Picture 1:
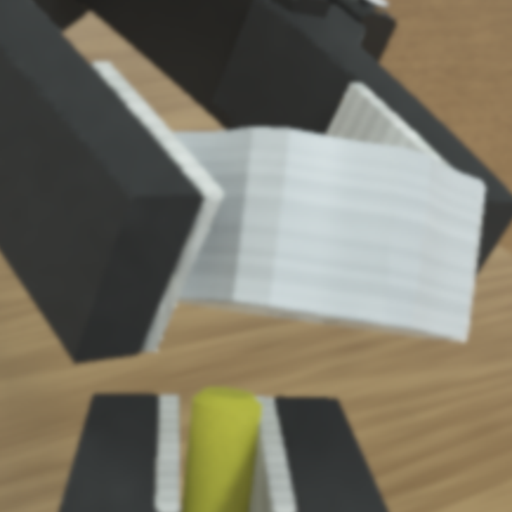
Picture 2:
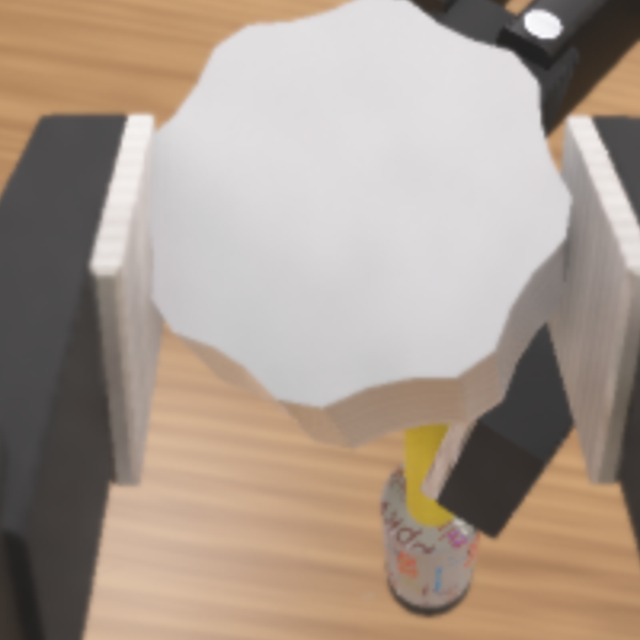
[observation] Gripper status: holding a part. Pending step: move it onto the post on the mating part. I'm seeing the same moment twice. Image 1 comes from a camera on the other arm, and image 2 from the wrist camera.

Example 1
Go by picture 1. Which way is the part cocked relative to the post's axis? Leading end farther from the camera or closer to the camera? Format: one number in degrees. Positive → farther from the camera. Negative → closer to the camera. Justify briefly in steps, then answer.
If it were straight, the part would be seen about 84° from end-on
It's seen about 91° from end-on
Its tail end leans 91 - 84 = 7° farther from the camera, so its leading end points closer to the camera
Answer: -7
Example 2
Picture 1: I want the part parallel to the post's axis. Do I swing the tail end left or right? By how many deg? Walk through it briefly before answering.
Leading end at (302, 317)
10 mm back along its center line: (313, 227)
If it were straight, that would be at (311, 226)
The difference has a component of 1.6 px right
At about 9.26 px/mm, that's 1.6 / 9.26 = 0.2 mm
Its tail end leans asin(0.2 / 10) = 1° that way, so its leading end points left
Answer: left, 1°
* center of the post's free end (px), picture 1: (228, 392)
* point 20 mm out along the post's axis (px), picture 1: (246, 210)
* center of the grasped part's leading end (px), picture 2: (374, 258)
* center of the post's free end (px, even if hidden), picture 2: (440, 330)
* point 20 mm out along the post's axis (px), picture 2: (443, 240)
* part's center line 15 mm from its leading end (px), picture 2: (349, 196)
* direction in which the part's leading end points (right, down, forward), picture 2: [0.23, 0.31, 0.92]
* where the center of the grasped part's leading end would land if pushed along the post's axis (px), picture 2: (377, 297)
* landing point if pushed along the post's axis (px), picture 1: (292, 398)
